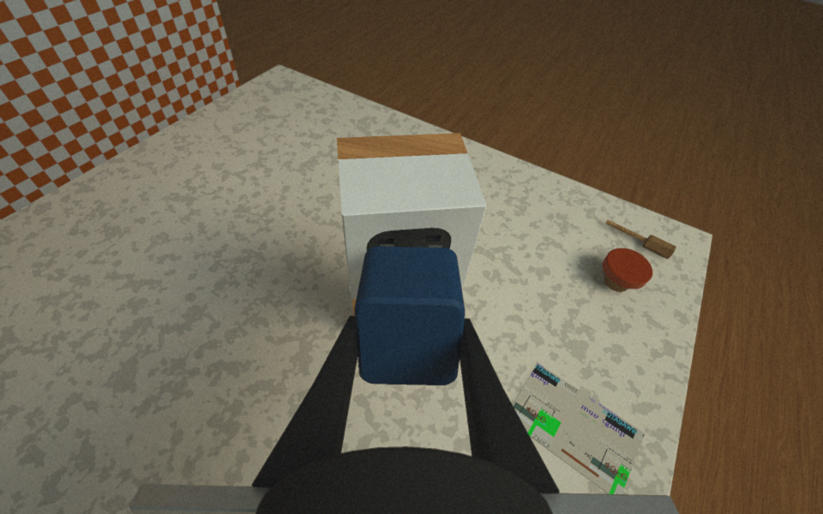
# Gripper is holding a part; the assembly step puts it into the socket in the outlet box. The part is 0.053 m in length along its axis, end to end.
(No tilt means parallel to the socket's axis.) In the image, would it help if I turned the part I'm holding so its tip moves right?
No

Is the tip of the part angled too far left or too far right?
Too far right

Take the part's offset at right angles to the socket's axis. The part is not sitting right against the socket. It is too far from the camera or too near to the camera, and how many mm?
Too far from the camera, by 1 mm.

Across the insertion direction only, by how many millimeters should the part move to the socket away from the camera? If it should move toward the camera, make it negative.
-1 mm

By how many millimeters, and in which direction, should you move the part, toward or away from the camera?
1 mm toward the camera

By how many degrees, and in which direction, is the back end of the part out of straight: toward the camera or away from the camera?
20°, toward the camera

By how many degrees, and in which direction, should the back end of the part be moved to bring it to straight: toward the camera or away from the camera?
20°, away from the camera
